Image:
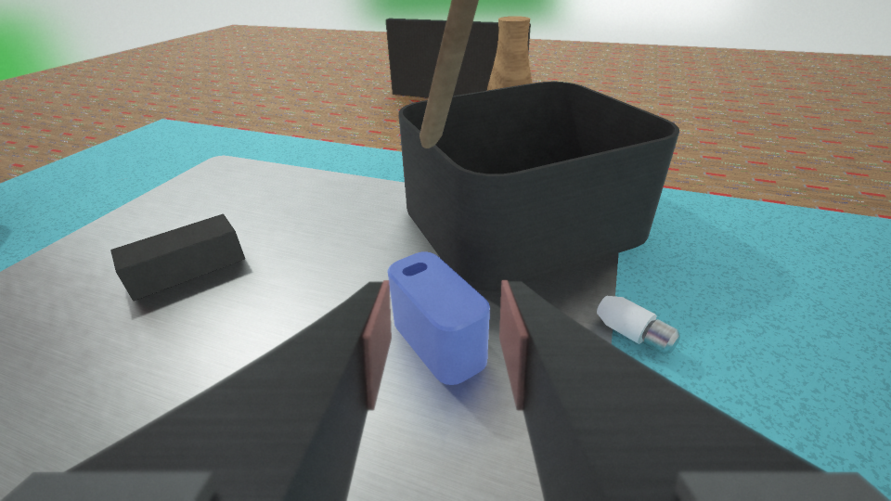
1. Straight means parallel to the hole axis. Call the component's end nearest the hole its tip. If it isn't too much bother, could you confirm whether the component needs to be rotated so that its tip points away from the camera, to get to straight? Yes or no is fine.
No
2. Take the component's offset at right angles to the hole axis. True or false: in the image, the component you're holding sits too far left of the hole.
False
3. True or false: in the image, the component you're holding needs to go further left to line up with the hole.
True
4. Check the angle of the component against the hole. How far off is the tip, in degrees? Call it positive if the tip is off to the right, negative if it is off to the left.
-15.2°
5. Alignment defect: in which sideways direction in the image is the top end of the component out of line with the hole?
Right
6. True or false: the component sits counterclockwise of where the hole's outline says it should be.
True.
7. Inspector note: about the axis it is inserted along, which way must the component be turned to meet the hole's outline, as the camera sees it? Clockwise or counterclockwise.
clockwise
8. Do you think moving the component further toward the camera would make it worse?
Yes
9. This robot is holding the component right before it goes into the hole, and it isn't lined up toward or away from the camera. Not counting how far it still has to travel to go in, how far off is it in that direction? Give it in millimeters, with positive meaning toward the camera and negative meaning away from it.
+14 mm
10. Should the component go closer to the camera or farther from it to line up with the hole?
Farther
